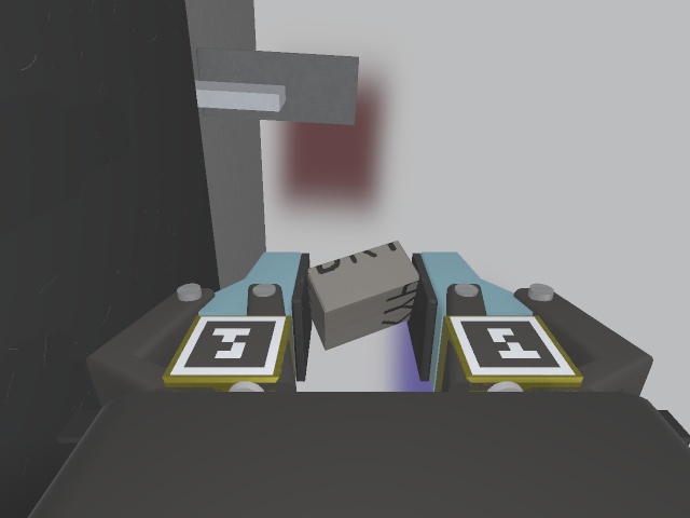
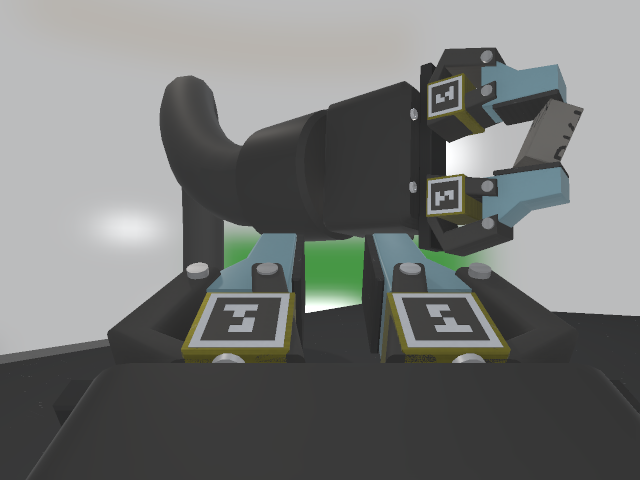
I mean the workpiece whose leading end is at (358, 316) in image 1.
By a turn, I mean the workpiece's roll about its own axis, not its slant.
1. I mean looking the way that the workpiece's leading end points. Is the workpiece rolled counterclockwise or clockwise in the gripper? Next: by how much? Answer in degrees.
Counterclockwise, 23 deg

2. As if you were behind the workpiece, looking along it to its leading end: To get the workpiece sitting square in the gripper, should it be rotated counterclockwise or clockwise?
Clockwise

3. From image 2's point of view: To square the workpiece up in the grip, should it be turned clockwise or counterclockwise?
Counterclockwise

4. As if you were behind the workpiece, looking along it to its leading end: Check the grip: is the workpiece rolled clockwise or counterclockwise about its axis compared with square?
Counterclockwise
